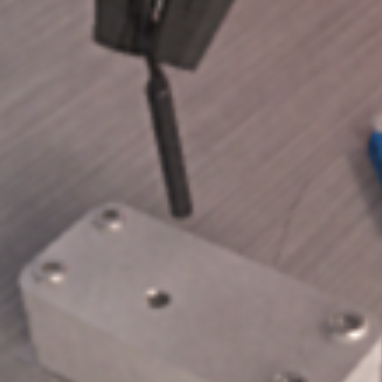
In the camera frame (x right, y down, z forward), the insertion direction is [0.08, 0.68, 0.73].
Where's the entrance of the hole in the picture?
(157, 299)

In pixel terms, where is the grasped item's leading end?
(182, 212)

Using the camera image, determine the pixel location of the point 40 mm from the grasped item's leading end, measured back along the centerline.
(143, 18)

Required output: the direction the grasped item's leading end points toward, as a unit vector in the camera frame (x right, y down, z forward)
[0.16, 0.59, 0.79]

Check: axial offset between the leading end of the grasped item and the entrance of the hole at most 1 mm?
No

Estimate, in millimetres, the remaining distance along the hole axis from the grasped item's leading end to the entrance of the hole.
11.0 mm

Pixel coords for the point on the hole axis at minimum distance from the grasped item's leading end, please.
(152, 250)

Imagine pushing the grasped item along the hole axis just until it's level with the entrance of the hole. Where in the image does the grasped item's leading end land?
(186, 261)

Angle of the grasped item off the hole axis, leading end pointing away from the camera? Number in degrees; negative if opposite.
6.0

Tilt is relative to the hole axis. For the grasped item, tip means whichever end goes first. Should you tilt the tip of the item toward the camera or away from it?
toward

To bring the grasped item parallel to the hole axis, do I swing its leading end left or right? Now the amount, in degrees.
Left, 4.7°

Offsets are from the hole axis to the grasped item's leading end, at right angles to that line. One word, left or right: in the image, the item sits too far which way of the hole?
right

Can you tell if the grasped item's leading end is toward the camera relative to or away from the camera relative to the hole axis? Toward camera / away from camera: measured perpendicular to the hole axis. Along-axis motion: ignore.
Away
